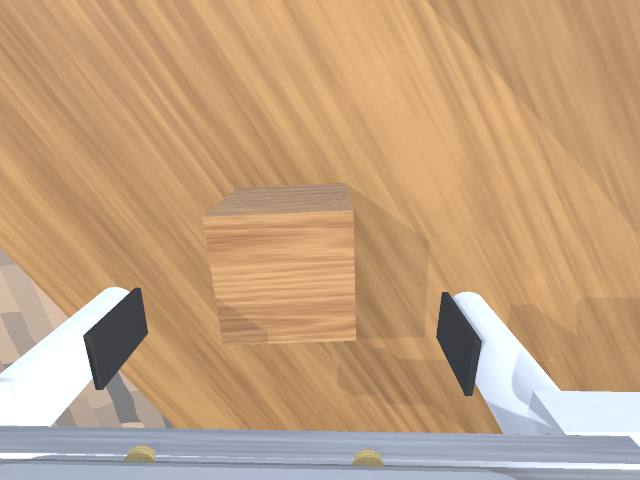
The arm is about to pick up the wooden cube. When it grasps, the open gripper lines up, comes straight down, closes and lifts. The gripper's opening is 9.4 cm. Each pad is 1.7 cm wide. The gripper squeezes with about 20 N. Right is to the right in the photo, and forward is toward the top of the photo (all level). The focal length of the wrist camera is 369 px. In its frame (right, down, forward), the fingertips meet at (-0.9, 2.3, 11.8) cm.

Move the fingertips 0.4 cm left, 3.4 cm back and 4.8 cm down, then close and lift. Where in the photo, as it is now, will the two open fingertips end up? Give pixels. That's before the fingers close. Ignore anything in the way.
(194, 322) and (392, 325)

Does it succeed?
No
